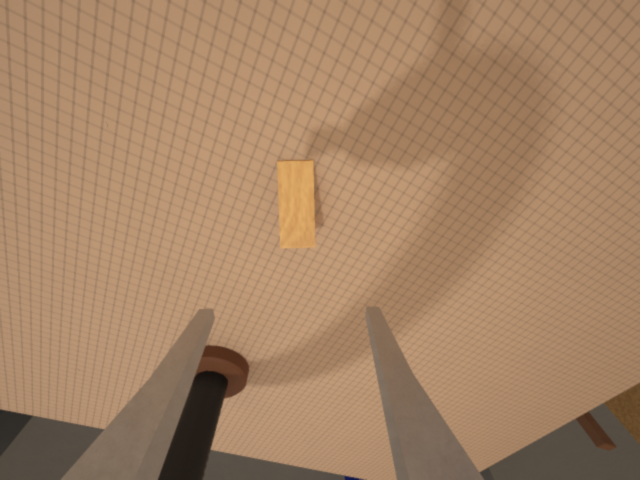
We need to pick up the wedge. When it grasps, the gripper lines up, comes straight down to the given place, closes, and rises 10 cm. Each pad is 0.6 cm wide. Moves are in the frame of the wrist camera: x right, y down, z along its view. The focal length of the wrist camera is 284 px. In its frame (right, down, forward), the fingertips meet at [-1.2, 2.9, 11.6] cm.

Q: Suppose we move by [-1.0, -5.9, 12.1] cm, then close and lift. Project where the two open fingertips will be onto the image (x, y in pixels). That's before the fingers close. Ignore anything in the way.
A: [255, 205] and [330, 204]

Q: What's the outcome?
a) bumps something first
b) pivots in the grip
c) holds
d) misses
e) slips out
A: d

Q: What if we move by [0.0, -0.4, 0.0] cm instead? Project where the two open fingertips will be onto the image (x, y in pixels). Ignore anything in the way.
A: [213, 302] and [365, 300]

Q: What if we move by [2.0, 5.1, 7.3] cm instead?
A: [285, 360] and [378, 359]

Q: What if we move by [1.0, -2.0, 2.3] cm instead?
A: [252, 259] and [379, 258]

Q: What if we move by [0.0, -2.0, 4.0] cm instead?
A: [240, 257] and [354, 256]

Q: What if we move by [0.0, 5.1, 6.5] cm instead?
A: [251, 366] and [349, 364]

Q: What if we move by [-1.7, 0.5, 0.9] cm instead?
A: [182, 318] and [323, 316]

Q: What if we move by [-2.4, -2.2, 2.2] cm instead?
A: [180, 255] and [308, 254]
